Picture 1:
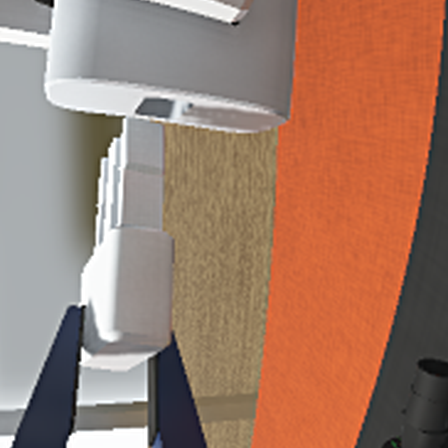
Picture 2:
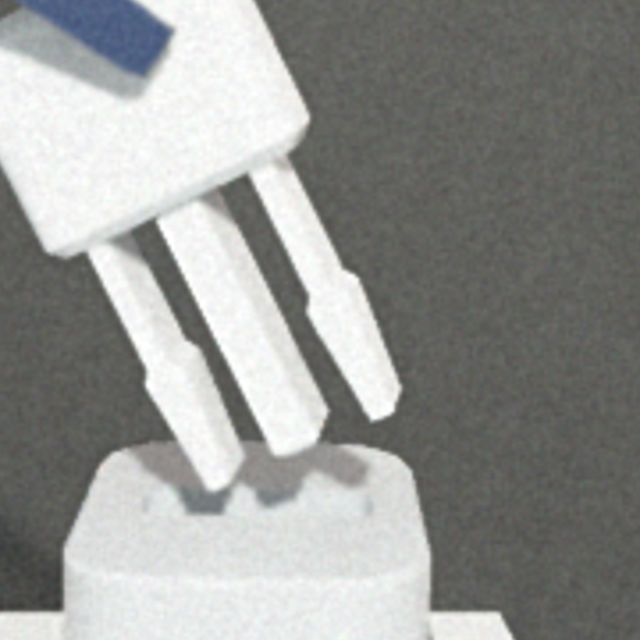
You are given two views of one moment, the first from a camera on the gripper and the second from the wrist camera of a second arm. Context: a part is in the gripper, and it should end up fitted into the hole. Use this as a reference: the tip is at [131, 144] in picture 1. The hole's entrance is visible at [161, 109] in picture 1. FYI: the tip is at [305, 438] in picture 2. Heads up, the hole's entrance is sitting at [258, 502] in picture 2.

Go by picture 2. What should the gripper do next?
Tilt the part's back end 27° right, pivoting on its tip. Roll it 10° counterclockwise, as seen from its back end. Shift the part 3.5 mm left and 3.9 mm away from the camera. Then push it straight in.

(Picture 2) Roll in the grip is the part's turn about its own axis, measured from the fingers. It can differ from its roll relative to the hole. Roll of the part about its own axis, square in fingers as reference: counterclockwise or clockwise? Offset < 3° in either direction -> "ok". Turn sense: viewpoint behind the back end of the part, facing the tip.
Clockwise

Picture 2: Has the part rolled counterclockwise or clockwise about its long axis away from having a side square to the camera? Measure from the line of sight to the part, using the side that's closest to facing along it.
Clockwise
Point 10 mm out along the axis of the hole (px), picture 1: [155, 169]
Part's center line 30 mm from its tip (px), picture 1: [122, 316]
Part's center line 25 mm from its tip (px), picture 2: [150, 129]
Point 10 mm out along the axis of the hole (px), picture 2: [259, 373]
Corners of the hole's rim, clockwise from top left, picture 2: [147, 487], [371, 491], [374, 518], [139, 514]
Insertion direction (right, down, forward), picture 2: [-0.01, 0.98, 0.20]
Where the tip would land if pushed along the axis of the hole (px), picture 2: [304, 518]
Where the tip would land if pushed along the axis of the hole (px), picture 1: [135, 109]
